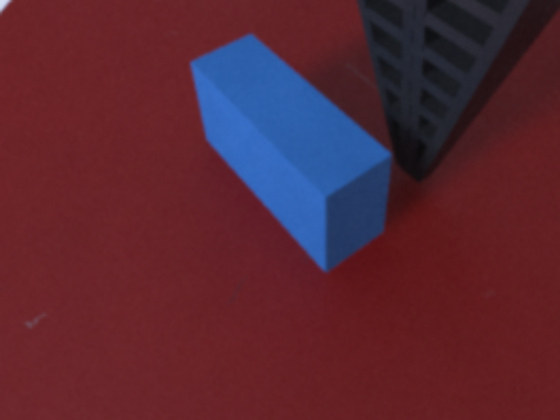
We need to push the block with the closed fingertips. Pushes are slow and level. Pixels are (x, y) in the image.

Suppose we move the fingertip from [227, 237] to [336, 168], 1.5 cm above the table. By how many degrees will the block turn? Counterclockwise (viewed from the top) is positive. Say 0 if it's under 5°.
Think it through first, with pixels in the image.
In the image, it goes mostly right.
The center of mass is at [286, 146].
The push's line passes below the center of mass.
Pushing right, below the center of mass, turns it counterclockwise.
Answer: 32
